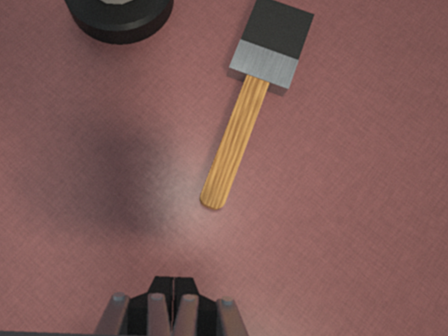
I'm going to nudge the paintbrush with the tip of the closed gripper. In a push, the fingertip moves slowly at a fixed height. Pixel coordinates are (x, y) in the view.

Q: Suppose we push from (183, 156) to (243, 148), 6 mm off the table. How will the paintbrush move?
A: It slides, and turns counterclockwise by about 20° (seen from above).
